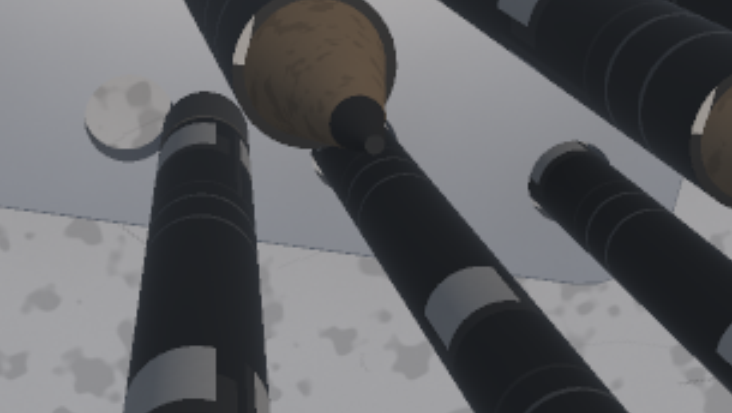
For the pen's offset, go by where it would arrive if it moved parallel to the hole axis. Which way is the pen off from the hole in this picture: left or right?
right

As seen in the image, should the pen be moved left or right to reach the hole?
Left

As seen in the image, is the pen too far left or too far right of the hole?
Too far right

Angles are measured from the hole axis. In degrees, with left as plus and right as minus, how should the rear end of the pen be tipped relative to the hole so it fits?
-6°

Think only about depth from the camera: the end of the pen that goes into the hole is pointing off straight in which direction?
Away from the camera
